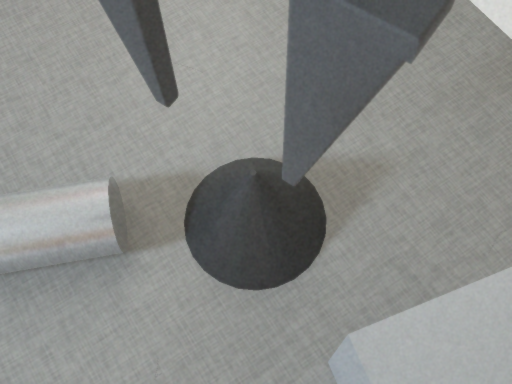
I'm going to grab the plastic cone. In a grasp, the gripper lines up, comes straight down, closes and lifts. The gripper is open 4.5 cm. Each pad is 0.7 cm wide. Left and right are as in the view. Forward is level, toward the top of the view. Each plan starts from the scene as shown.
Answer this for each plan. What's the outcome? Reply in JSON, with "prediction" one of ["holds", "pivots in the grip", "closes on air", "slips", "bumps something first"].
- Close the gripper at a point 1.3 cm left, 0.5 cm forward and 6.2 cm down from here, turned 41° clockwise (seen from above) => {"prediction": "closes on air"}
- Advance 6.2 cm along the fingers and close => {"prediction": "slips"}
